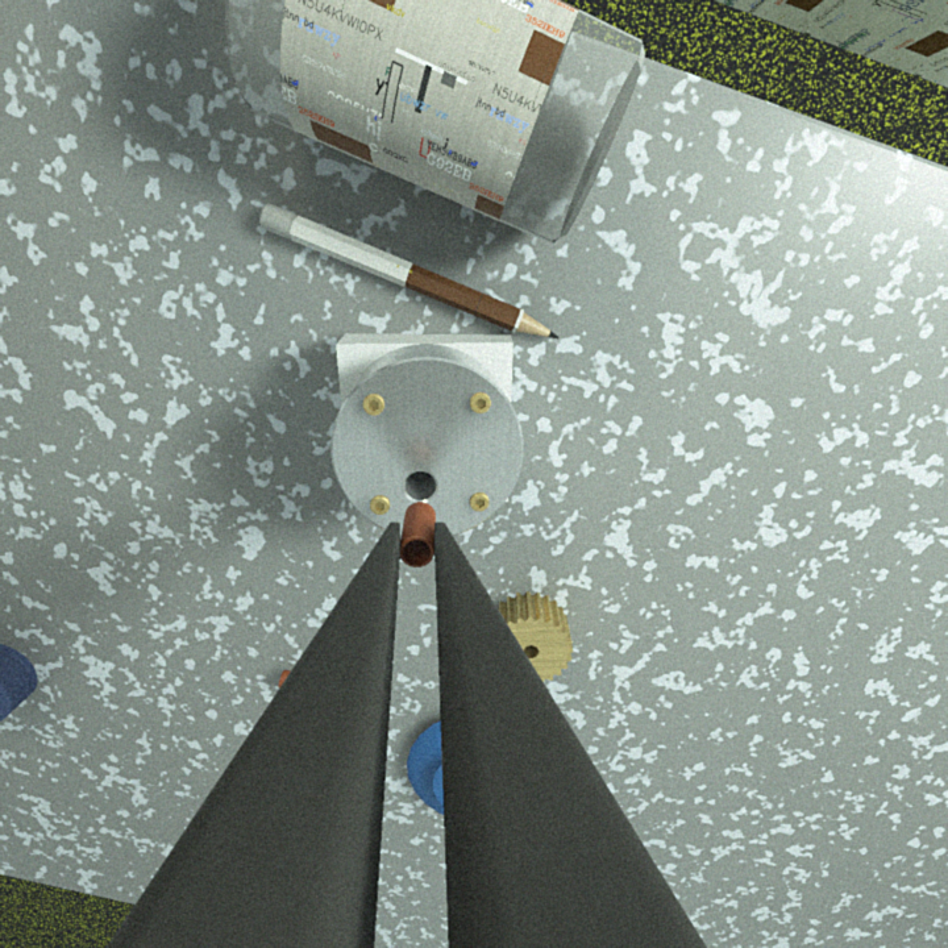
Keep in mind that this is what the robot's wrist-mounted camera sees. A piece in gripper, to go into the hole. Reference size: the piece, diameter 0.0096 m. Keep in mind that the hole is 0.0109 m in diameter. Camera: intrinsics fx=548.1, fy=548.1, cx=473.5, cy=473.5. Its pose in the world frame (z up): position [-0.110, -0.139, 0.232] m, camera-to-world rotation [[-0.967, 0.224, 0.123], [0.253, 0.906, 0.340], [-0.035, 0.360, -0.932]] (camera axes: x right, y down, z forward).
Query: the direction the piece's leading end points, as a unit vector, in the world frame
[0.08, -0.01, -1.00]
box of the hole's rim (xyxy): [404, 472, 436, 501]

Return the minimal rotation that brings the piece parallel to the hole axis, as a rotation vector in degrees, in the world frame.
[-1, -2, 0]
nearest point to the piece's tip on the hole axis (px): [420, 512]
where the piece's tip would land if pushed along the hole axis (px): [420, 490]

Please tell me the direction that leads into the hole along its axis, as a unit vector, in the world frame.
[0.12, -0.03, -0.99]
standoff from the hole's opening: 20.8 mm
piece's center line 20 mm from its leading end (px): [417, 546]

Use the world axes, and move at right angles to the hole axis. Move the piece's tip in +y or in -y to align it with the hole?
-y
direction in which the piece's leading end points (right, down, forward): [-0.05, -0.35, 0.94]
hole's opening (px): [420, 486]
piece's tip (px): [420, 516]

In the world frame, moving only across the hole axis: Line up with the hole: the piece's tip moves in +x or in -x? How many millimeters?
-x, 0.4 mm
